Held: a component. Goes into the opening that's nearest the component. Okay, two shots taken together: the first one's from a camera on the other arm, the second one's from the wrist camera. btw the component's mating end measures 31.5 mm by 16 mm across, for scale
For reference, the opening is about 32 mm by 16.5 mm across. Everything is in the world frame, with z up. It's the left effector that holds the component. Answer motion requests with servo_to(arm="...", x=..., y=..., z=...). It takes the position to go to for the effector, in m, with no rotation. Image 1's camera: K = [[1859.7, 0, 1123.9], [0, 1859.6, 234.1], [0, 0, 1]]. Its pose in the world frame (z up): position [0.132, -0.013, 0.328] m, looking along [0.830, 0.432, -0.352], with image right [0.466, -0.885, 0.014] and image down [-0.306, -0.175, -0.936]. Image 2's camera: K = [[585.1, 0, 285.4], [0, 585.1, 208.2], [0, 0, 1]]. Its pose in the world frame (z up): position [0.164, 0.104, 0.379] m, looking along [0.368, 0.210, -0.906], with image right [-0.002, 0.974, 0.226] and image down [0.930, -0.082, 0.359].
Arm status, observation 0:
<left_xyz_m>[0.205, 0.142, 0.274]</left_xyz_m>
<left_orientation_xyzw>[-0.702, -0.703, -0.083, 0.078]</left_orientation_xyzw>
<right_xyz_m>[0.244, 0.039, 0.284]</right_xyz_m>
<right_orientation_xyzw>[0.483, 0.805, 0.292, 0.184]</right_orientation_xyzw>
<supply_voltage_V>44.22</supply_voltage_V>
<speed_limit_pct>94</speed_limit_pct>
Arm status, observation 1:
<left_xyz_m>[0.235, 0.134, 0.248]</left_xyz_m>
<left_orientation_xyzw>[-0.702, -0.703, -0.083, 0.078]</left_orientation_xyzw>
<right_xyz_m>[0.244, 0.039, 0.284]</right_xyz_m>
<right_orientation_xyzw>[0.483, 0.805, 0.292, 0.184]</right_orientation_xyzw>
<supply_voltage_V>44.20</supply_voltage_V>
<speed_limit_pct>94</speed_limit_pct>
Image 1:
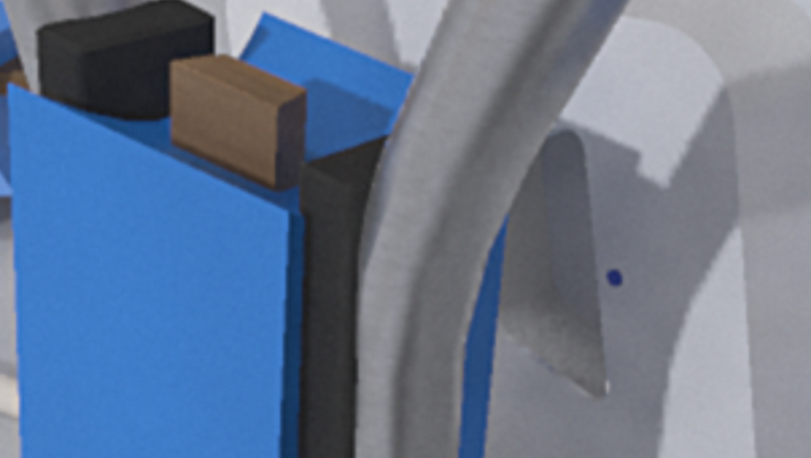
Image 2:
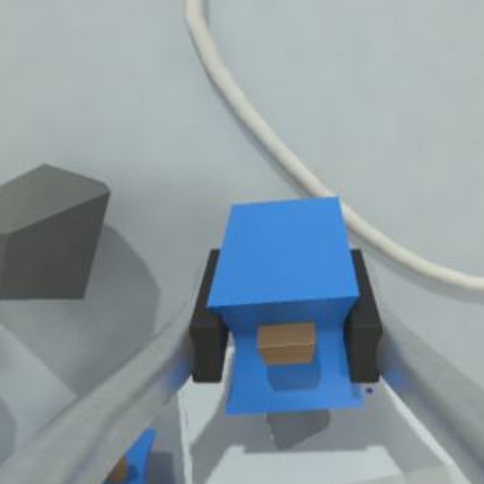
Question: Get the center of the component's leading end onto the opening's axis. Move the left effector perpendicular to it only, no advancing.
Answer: servo_to(arm="left", x=0.235, y=0.134, z=0.245)

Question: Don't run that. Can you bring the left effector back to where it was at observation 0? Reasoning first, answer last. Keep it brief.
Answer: Now at [0.235, 0.134, 0.248]
Move by [-0.030, 0.008, 0.026]
x: 0.235 - 0.030 = 0.205
y: 0.134 + 0.008 = 0.142
z: 0.248 + 0.026 = 0.274
Answer: servo_to(arm="left", x=0.205, y=0.142, z=0.274)
